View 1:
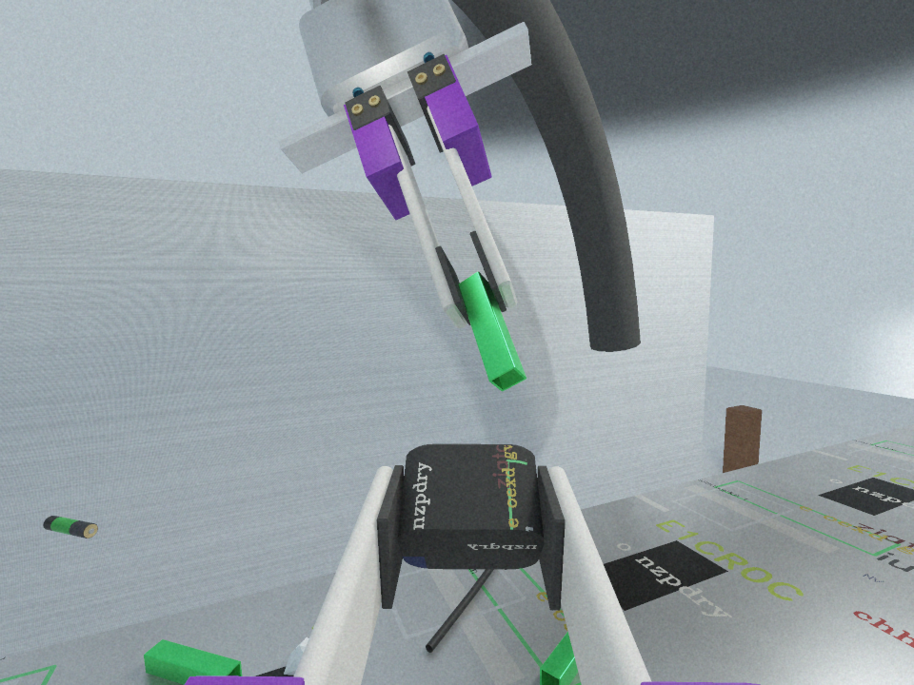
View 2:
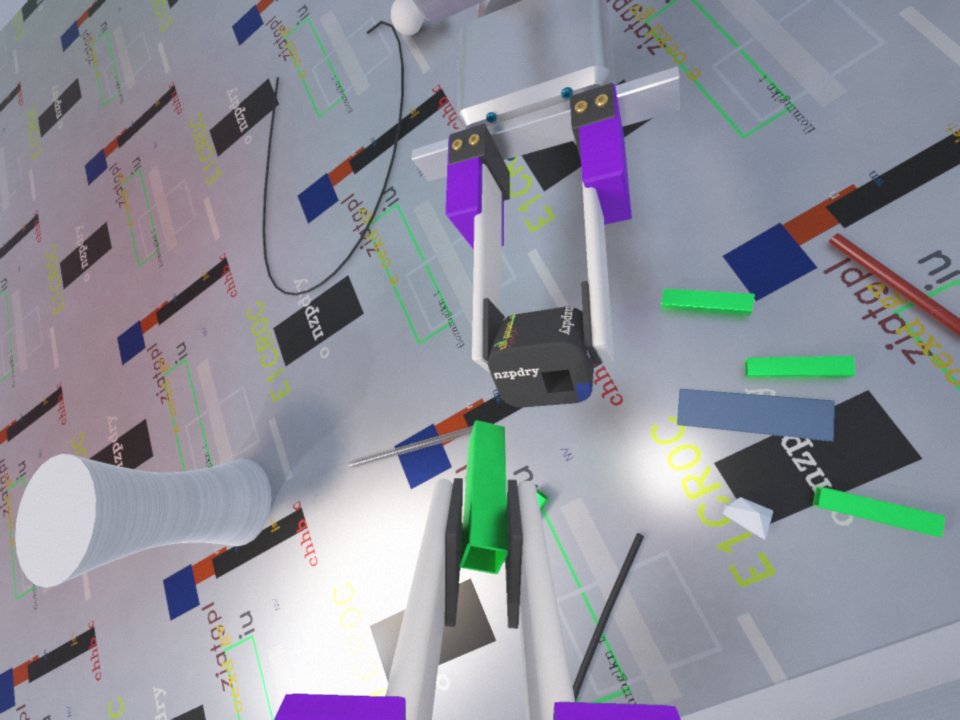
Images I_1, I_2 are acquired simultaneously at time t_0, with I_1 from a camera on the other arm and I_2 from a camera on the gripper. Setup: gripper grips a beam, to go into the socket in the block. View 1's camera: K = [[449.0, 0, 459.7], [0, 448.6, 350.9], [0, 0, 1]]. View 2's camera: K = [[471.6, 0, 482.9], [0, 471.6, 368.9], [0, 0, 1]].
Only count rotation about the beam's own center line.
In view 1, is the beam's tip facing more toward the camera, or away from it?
toward

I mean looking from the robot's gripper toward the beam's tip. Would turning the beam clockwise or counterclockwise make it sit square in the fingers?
counterclockwise

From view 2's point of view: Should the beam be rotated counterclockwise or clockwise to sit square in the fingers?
counterclockwise
